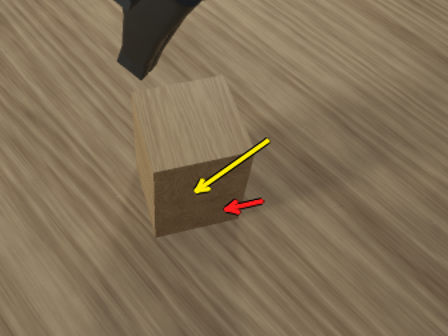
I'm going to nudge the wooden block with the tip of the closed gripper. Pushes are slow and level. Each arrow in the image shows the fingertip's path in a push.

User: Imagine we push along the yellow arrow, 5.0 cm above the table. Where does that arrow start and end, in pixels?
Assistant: From [267, 140] to [196, 190]

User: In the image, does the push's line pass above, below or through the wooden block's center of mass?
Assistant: Below it

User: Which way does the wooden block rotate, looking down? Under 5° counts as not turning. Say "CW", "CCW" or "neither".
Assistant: CW
